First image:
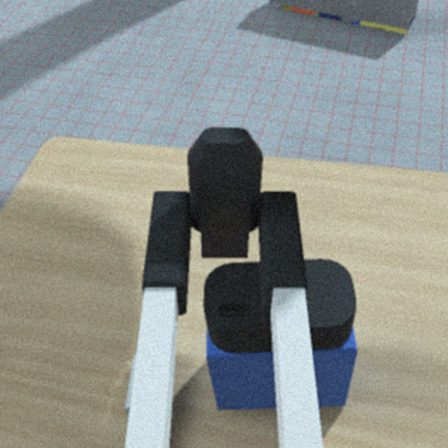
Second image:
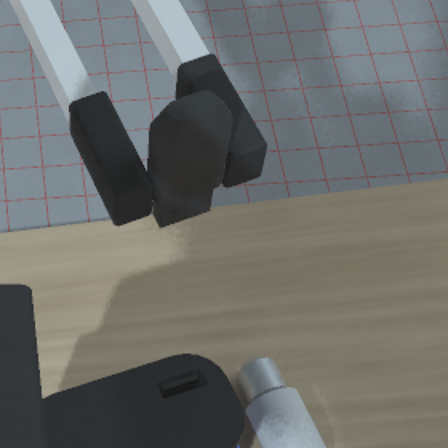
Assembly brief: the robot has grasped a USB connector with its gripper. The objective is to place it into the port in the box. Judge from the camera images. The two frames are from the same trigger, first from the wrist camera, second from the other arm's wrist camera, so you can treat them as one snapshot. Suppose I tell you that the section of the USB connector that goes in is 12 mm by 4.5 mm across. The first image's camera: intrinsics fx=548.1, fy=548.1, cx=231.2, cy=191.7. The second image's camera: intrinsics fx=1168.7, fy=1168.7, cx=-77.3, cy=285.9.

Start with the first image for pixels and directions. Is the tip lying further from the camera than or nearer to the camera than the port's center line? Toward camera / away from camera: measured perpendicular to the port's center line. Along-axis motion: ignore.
nearer
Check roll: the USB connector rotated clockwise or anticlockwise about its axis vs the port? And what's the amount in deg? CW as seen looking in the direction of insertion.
0 degrees
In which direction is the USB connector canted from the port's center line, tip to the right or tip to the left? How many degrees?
left, 5 degrees
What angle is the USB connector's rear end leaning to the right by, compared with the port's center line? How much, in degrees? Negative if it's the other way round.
5
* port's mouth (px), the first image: [235, 309]
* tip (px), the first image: [224, 252]
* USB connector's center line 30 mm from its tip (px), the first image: [225, 168]
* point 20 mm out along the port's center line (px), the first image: [231, 278]
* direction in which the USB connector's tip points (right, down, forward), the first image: [-0.01, 0.69, 0.72]
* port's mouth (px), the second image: [182, 383]
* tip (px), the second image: [181, 212]
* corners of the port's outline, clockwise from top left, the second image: [155, 382], [200, 368], [208, 384], [163, 399]
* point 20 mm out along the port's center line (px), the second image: [191, 346]
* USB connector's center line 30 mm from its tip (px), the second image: [189, 133]
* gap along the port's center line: 55.9 mm
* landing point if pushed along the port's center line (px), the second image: [156, 334]
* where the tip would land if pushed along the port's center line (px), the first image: [237, 350]
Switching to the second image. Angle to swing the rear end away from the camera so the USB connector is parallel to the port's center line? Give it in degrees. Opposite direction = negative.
4
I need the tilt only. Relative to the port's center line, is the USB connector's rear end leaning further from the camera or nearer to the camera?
nearer
